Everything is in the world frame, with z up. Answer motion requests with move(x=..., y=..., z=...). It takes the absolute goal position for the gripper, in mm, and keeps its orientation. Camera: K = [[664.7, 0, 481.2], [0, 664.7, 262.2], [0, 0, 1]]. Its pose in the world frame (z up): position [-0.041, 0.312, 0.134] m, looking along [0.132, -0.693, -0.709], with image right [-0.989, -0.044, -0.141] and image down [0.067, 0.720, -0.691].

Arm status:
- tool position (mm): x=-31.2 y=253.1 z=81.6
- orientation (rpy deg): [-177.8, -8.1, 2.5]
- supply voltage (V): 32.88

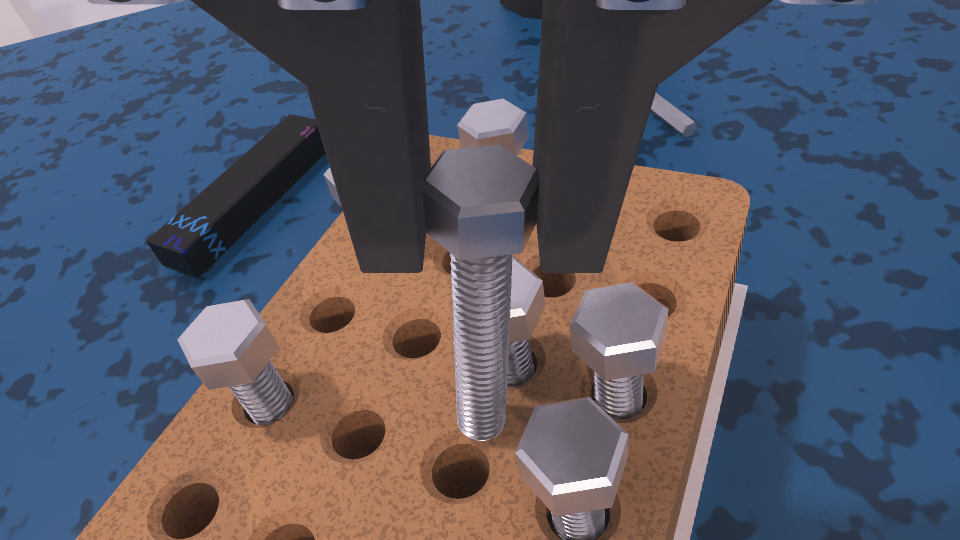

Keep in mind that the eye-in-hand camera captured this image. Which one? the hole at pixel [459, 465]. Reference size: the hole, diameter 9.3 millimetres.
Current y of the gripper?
253.1 mm
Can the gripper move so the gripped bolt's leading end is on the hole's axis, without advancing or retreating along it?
move(x=-27.9, y=260.4, z=81.6)
